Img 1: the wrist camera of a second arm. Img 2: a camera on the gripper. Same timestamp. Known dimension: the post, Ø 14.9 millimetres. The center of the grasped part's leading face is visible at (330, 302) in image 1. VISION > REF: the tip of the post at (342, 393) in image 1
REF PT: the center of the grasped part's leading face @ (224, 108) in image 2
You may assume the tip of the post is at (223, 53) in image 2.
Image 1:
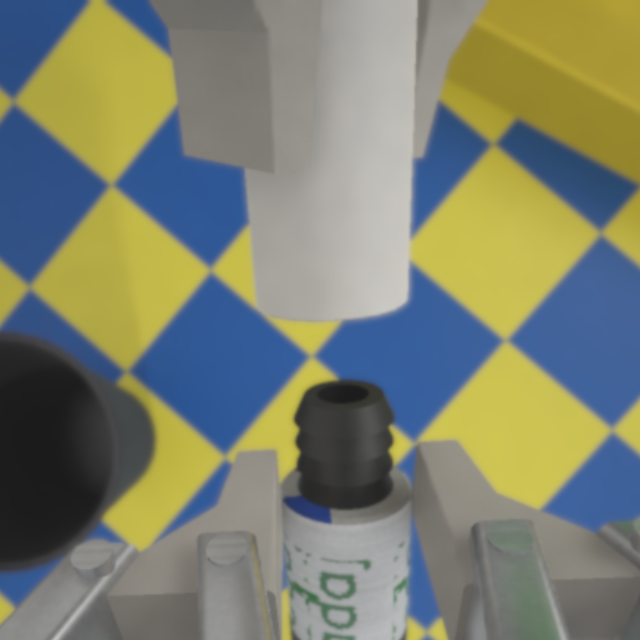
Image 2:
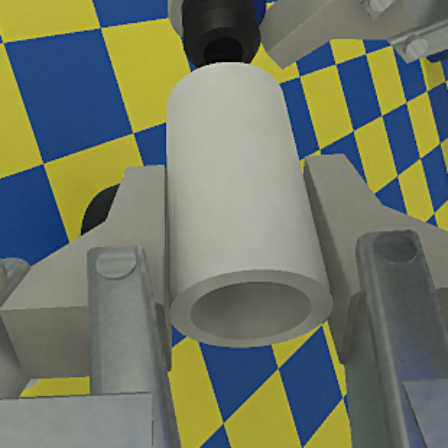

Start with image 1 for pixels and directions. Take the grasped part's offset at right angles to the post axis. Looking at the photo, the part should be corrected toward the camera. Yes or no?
Yes
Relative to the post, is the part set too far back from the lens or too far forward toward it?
Too far back from the lens, 2.0 mm.
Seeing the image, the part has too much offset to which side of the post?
The left
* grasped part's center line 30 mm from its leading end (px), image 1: (323, 40)
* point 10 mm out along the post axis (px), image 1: (341, 325)
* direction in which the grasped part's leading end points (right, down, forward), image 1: [0.08, 0.90, 0.44]
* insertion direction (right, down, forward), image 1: [0.08, 0.90, 0.44]
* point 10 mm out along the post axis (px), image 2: (228, 87)
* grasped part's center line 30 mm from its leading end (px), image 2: (243, 254)
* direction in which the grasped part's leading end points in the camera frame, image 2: [-0.02, -0.74, 0.68]
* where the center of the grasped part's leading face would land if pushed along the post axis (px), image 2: (219, 63)
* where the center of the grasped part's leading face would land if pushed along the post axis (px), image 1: (333, 388)
